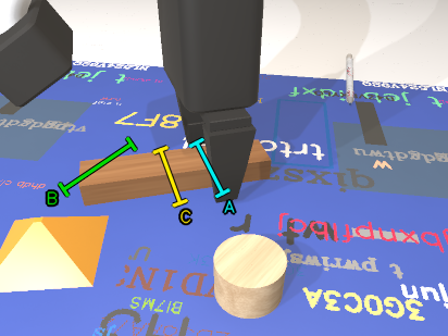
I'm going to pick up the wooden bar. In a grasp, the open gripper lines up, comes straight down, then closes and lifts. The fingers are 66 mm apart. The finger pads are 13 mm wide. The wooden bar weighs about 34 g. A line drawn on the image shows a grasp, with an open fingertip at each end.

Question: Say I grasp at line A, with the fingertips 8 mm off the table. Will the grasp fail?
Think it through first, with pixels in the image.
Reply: Open fingertips: (196, 142) and (222, 193)
Way in: clear.
The fingers overlap it by 7 mm from their tips.
Width at the pads: 29 mm
Once gripped, the pads press on it head-on.
Weight: about 34 g
Center of mass: (177, 170), 21 mm horizontally from the middle of where it's gripped
The pads can hold that.
Answer: No.
